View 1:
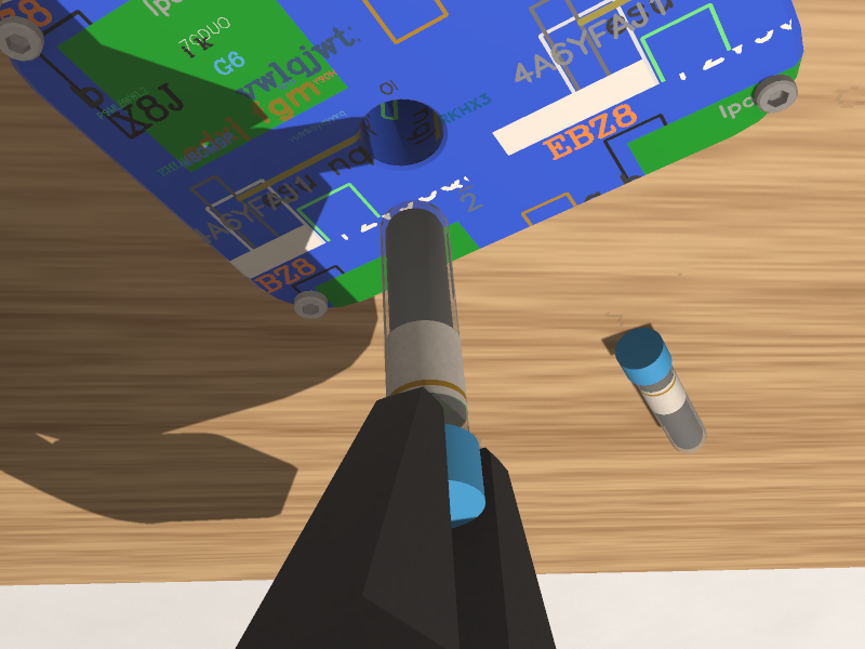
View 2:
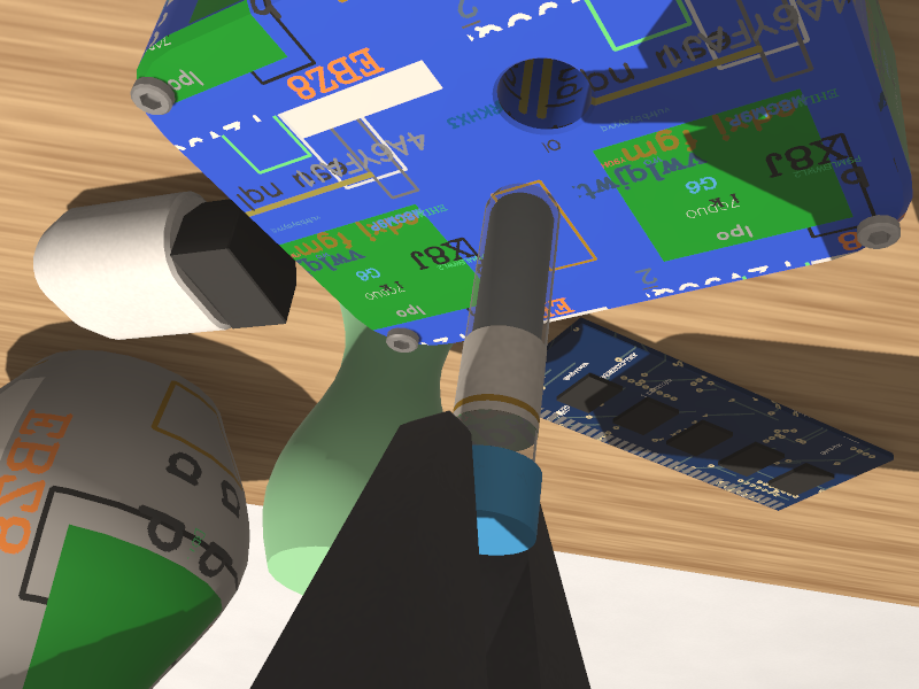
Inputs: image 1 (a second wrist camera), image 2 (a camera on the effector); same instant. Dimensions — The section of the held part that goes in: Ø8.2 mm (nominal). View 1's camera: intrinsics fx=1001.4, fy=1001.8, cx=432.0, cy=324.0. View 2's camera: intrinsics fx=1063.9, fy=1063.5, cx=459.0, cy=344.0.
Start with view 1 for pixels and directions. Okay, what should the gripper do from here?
It's lined up and straight, so slide it straight in.
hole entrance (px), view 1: [401, 136]
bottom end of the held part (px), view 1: [413, 222]
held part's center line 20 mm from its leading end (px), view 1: [423, 354]
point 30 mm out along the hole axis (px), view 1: [413, 311]
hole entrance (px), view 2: [543, 97]
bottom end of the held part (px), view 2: [523, 206]
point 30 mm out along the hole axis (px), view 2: [518, 306]
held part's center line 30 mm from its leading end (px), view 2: [491, 450]
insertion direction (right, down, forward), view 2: [0.13, -0.83, 0.54]
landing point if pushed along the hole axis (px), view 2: [537, 99]
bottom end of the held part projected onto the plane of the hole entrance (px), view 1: [407, 133]
